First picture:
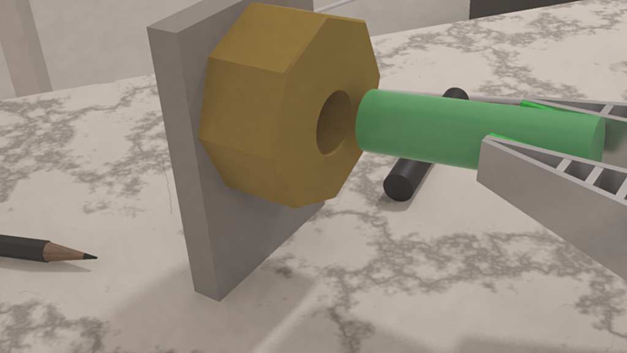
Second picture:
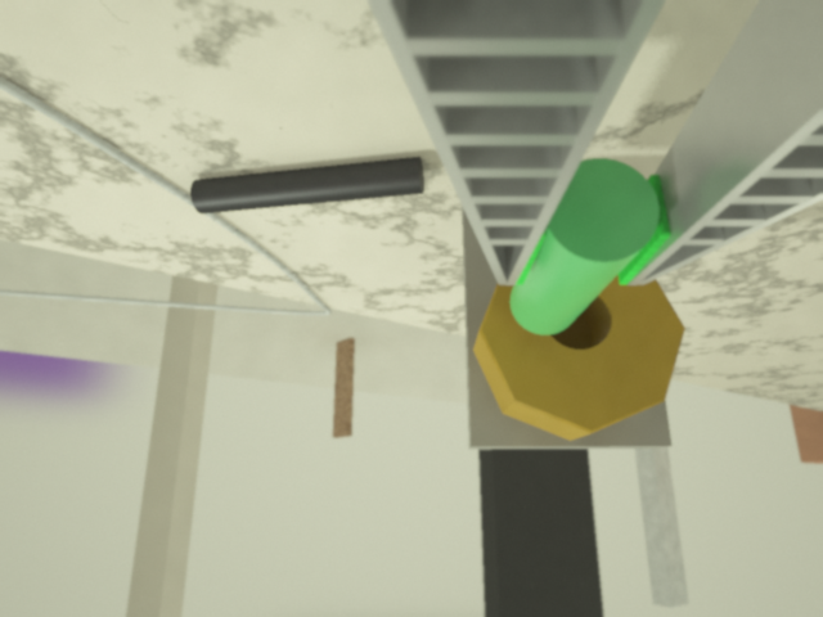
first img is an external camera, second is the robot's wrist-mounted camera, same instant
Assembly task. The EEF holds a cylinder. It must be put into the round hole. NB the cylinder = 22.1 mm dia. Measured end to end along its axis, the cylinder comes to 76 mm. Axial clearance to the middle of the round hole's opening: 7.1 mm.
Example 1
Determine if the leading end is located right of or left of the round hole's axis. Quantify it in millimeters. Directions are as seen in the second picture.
left, 12 mm
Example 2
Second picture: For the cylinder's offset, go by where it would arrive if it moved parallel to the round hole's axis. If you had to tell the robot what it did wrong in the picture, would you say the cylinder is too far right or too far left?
I'd say it's too far left.
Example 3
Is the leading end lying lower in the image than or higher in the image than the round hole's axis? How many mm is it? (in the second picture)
higher, 3 mm
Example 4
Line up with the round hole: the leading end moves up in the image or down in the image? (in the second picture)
down
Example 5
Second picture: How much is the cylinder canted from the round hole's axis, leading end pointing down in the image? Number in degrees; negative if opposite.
-4
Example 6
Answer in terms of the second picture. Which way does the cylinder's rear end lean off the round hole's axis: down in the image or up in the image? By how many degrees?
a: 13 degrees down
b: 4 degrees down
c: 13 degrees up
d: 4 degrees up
b
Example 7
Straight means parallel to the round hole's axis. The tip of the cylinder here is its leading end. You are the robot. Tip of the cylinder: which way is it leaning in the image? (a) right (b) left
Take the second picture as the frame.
a
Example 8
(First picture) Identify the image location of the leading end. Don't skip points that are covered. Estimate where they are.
(370, 120)
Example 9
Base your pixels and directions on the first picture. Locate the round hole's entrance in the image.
(334, 123)
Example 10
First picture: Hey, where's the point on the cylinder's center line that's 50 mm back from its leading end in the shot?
(511, 140)
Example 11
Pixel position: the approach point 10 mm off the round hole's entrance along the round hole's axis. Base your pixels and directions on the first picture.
(359, 129)
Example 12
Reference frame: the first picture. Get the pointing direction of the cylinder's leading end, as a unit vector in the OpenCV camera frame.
[-0.85, -0.17, 0.50]
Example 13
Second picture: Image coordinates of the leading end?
(544, 301)
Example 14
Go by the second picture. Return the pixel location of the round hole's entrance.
(577, 316)
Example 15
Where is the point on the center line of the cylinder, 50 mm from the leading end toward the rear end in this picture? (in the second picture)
(574, 251)
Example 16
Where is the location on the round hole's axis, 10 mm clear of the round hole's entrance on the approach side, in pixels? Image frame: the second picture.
(585, 307)
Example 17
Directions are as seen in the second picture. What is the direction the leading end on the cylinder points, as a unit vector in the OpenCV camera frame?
[0.08, 0.23, 0.97]
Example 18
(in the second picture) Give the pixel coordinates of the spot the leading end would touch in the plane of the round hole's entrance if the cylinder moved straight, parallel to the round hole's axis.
(540, 308)
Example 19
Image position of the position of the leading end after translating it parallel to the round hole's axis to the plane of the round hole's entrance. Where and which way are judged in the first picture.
(353, 116)
